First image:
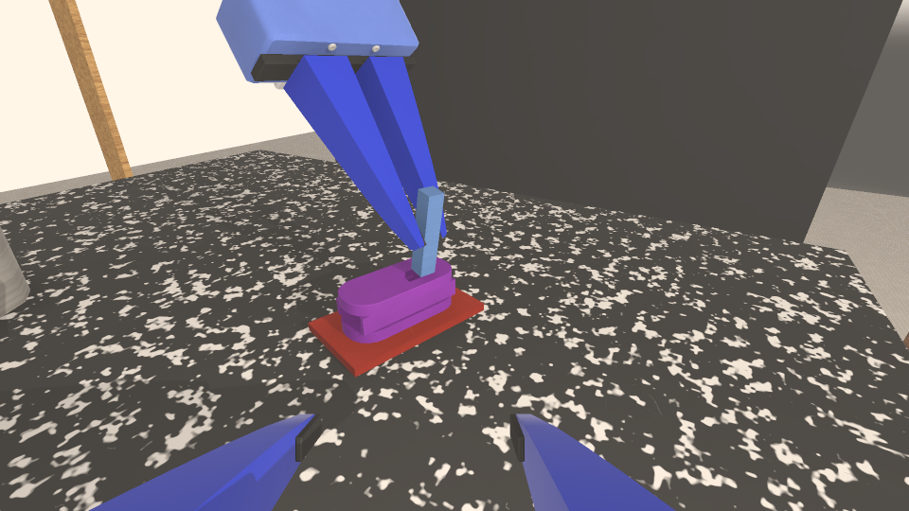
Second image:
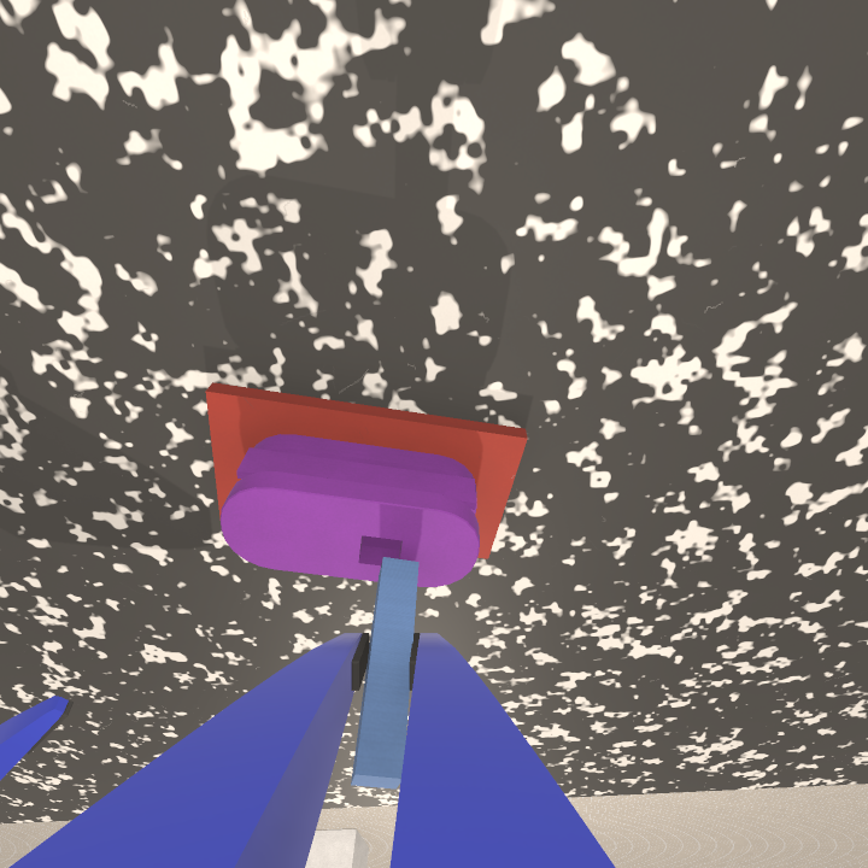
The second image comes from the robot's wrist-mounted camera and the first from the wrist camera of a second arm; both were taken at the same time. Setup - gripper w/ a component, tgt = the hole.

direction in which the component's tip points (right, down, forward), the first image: [-0.13, 0.83, 0.54]
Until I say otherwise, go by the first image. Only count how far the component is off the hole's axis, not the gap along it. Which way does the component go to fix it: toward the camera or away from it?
Toward the camera, 1 mm.
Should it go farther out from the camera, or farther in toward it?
Farther in toward the camera, 1 mm.
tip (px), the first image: (422, 270)
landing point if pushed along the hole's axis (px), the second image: (399, 562)
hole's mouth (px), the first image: (411, 275)
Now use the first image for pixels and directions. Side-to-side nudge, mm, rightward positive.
-8 mm
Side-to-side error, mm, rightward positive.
8 mm
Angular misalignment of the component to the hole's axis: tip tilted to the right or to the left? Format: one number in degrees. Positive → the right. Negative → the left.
-6
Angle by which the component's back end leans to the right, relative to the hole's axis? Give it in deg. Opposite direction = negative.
6
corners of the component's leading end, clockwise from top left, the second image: (383, 556), (419, 562), (412, 579), (378, 575)
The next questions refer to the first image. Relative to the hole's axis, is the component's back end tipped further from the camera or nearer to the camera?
nearer
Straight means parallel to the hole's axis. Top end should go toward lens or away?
away
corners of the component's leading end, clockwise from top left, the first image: (411, 268), (424, 263), (434, 272), (420, 277)
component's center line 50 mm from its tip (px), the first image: (429, 205)
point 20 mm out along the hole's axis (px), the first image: (410, 248)
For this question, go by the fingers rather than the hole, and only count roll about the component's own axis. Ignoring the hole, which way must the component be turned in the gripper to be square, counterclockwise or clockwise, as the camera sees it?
It must be turned counterclockwise in the gripper.
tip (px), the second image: (398, 568)
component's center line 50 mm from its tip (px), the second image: (380, 739)
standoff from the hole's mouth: 0.3 cm
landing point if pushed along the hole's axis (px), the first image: (422, 273)
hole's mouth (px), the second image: (380, 552)
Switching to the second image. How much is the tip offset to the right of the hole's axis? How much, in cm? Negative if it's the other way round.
0.7
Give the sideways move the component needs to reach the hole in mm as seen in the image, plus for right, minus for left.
-7 mm
